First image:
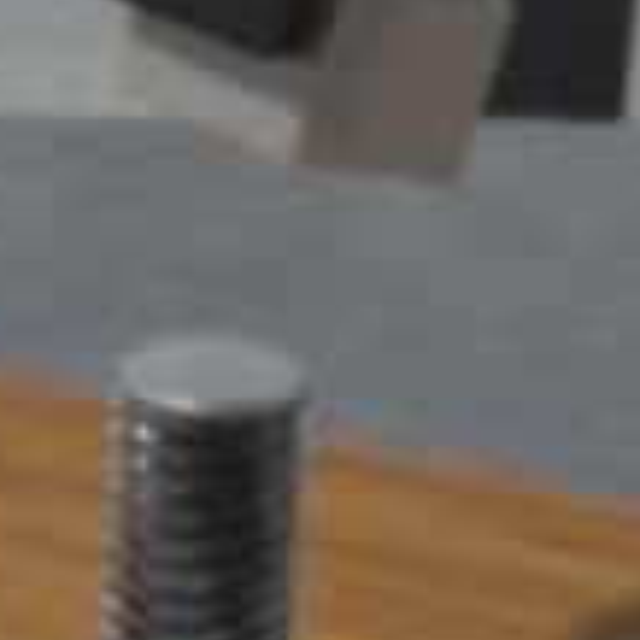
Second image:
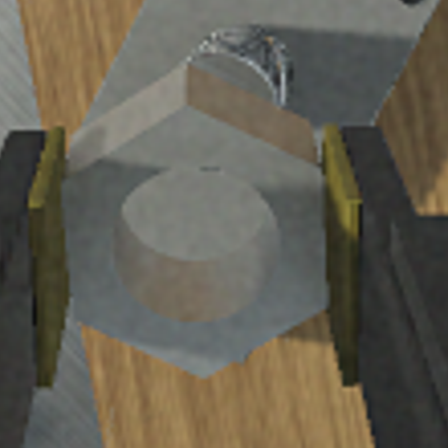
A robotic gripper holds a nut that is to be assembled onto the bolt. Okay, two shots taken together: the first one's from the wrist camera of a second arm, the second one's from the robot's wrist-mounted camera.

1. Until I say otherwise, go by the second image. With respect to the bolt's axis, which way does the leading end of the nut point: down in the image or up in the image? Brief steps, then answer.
Leading end at (194, 190)
10 mm back along its center line: (195, 221)
If it were straight, that would be at (186, 207)
The difference has a component of 14.3 px down in the image
At about 7.65 px/mm, that's 14.3 / 7.65 = 1.9 mm
Its tail end leans asin(1.9 / 10) = 11° that way, so its leading end points up in the image
Final answer: up
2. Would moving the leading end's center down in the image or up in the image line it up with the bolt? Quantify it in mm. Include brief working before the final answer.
Leading end at (194, 190), bolt at (219, 112)
Gap along the axis ≈ 27.2 mm
Pushed straight on, it lands at (214, 153)
Its miss has a component of 40.9 px down in the image
Scale that way ≈ 6.28 px/mm
Offset = 40.9 / 6.28 = 6.5 mm
Final answer: up, 6.5 mm
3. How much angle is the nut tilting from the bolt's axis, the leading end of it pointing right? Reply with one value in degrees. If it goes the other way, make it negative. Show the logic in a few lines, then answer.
Leading end at (194, 190)
10 mm back along its center line: (195, 221)
If it were straight, that would be at (186, 207)
The difference has a component of 8.9 px right
At about 7.71 px/mm, that's 8.9 / 7.71 = 1.2 mm
Its tail end leans asin(1.2 / 10) = 7° that way, so its leading end points left
Final answer: -7
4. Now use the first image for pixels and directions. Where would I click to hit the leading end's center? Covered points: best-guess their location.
(282, 112)
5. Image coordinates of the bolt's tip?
(211, 369)
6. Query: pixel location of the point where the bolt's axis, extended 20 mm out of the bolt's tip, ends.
(223, 172)
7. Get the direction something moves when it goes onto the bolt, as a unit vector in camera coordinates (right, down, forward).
[-0.06, 0.95, 0.32]
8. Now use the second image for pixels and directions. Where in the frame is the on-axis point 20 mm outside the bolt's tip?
(206, 134)
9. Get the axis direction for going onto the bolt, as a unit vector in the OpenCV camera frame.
[0.14, -0.07, 0.99]
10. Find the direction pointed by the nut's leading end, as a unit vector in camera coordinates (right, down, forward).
[0.02, -0.25, 0.97]
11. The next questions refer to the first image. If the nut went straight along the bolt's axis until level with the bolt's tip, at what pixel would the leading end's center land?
(263, 387)
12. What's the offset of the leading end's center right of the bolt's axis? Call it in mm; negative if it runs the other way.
5.2
